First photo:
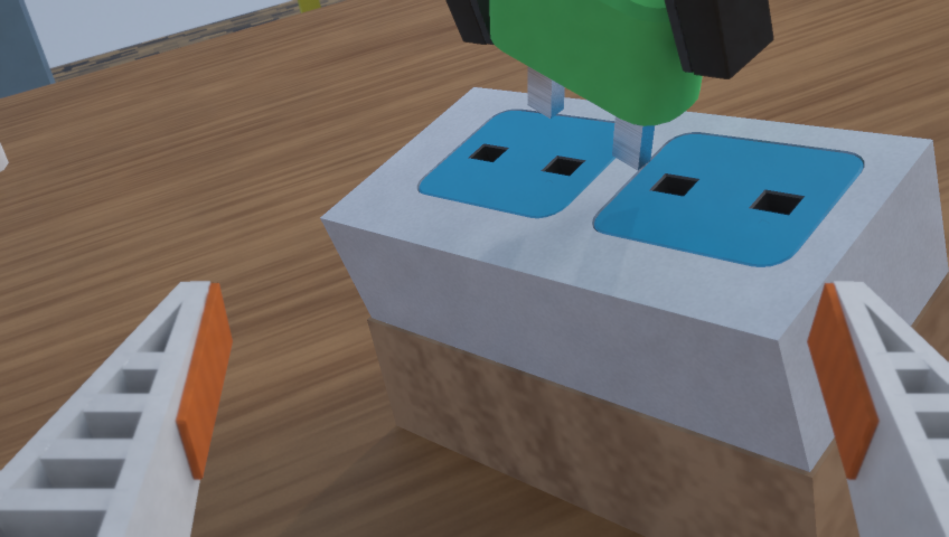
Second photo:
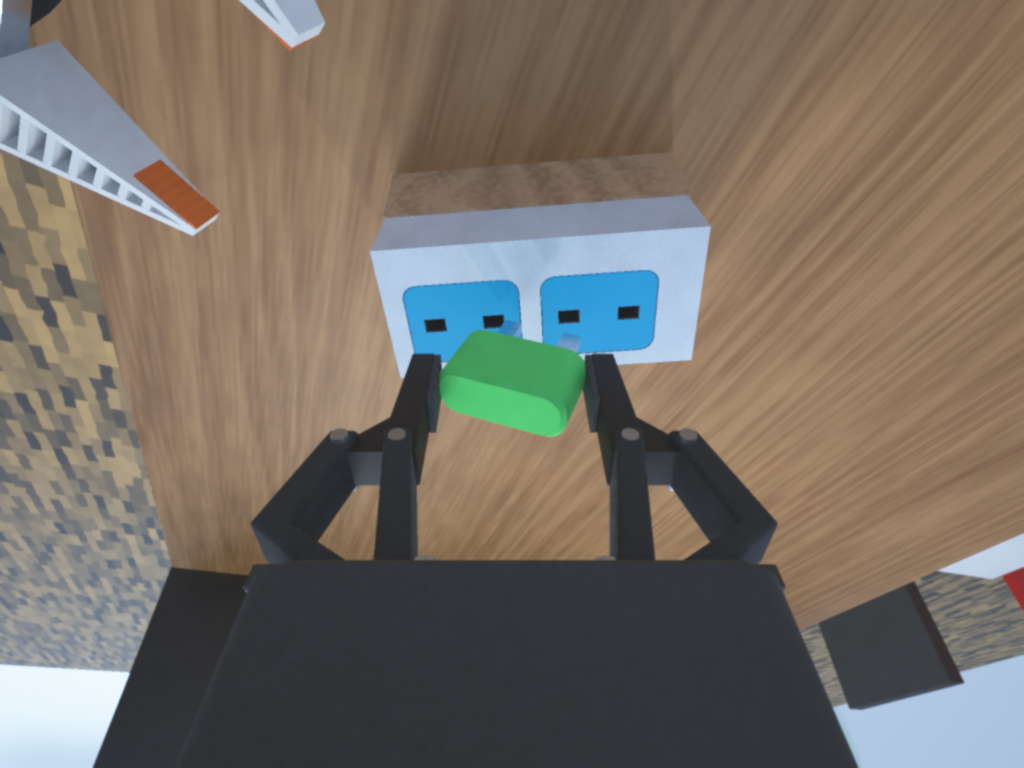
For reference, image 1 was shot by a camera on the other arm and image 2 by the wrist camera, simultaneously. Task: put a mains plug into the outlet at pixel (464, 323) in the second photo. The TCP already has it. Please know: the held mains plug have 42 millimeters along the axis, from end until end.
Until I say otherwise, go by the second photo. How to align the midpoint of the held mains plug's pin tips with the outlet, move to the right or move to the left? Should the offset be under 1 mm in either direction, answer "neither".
left
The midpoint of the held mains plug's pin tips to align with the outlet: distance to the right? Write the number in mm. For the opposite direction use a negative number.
-28.8
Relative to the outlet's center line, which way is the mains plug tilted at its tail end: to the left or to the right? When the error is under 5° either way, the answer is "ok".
left
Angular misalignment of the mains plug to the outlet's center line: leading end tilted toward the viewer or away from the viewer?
toward
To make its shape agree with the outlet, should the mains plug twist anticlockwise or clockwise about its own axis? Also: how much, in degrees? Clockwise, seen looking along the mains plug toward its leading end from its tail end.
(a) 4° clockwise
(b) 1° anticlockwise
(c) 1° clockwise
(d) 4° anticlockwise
d
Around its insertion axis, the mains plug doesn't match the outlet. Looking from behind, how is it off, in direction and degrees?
Clockwise by 4°
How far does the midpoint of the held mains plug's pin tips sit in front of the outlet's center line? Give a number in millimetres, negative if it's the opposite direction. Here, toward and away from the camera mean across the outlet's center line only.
3.2
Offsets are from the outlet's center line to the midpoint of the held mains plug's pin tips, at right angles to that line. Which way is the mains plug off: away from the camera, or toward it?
toward
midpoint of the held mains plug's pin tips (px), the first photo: [587, 133]
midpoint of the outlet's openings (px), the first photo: [723, 193]
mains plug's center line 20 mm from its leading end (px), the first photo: [592, 53]
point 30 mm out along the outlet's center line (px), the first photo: [687, 51]
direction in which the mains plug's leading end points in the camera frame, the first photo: [0.03, 0.65, 0.76]
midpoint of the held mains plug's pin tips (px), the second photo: [543, 331]
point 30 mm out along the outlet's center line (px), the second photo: [458, 371]
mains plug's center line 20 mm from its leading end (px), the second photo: [523, 364]
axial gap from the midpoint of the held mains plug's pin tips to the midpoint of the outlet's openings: 9.6 mm
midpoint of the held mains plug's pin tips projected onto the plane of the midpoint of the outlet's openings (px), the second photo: [541, 317]
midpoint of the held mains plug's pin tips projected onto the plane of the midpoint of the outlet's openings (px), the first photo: [600, 172]
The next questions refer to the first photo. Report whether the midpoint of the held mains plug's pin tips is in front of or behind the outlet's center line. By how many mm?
19.5 mm behind
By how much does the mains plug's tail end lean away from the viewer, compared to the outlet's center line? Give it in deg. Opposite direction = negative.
-14
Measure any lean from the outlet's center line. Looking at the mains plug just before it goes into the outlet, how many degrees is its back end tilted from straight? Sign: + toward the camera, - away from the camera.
+14°
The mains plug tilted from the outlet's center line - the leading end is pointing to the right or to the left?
left
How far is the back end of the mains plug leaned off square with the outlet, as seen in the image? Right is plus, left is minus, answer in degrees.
17°
